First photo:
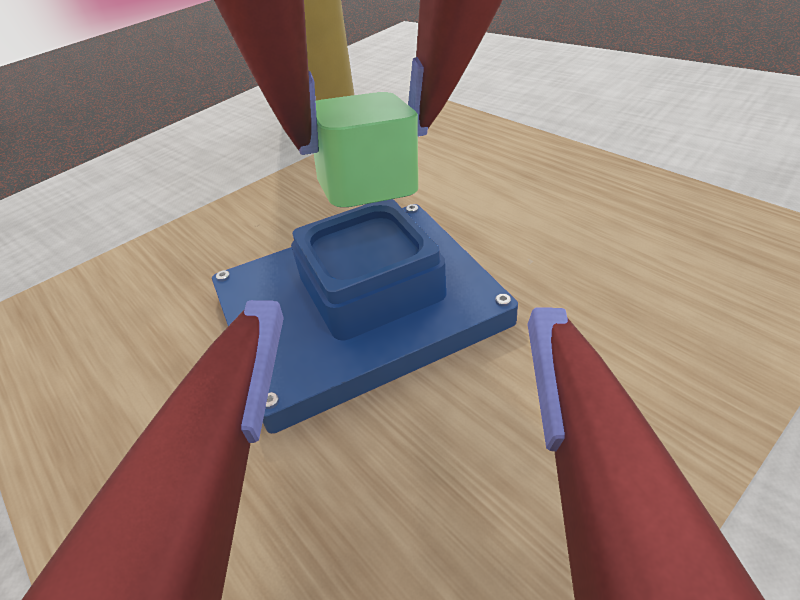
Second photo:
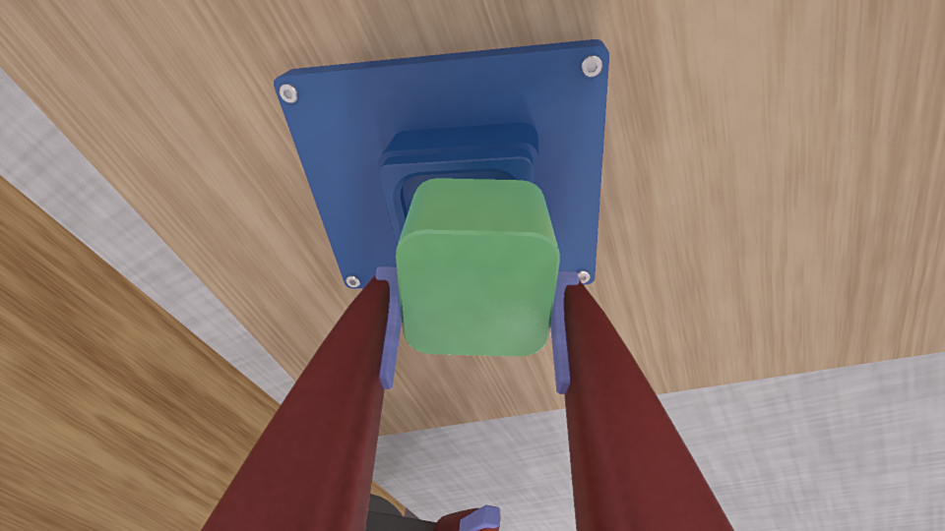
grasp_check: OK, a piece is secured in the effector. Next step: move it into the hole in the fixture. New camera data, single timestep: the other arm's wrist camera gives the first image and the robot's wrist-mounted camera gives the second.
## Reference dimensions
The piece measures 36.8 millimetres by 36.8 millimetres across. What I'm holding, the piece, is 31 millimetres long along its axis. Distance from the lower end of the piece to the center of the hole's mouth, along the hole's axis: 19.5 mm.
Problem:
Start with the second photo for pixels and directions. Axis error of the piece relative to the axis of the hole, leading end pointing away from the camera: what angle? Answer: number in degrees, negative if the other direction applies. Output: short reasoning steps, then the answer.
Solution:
If it were straight, the piece would be seen about 34° from end-on
It's seen about 29° from end-on
Its back end leans 34 - 29 = 5° nearer to the camera, so its leading end points further from the camera
=> +5
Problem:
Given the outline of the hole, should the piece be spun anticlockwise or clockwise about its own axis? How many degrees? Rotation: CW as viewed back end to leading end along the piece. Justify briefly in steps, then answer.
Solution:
Across its leading end, its midline runs from (418, 235) to (538, 238)
Matched to the hole, that would run from (418, 242) to (538, 232)
So it's rolled about 7° clockwise
=> anticlockwise, 7°
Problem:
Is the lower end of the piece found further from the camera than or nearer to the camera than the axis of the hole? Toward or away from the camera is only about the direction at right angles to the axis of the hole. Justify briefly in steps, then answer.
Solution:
The second photo: leading end at (478, 237), hole at (461, 229)
The first photo: leading end at (366, 183), hole at (362, 239)
Let g be the gap along the axis, d the offset away from the second photo's camera, and s the offset to the right in the second photo
s ≈ 5.6 mm
In the second photo it looks 1.2 mm out along the axis: 0.55 g + 0.84 d - 0.03 s = 1.2
In the first photo it looks 22.3 mm out along the axis: 0.81 g - 0.58 d + 0.01 s = 22.3
Solving: g = 19.5 mm, d = -11.1 mm
=> nearer
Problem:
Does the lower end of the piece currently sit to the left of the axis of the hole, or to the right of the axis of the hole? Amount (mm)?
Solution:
right, 5.6 mm
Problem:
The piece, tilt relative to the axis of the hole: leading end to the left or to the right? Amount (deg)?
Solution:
left, 4°
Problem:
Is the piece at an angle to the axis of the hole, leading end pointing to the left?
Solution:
yes
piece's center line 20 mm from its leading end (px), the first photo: (362, 136)
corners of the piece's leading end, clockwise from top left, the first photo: (315, 174), (393, 161), (421, 193), (334, 210)
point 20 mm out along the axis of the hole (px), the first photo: (355, 198)
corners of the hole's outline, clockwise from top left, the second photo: (393, 179), (516, 172), (522, 273), (416, 276)
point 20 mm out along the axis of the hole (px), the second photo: (453, 263)
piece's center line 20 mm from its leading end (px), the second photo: (477, 275)
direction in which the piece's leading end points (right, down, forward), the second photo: [0.02, -0.54, 0.84]
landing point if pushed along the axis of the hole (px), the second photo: (483, 205)
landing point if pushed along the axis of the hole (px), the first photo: (372, 222)
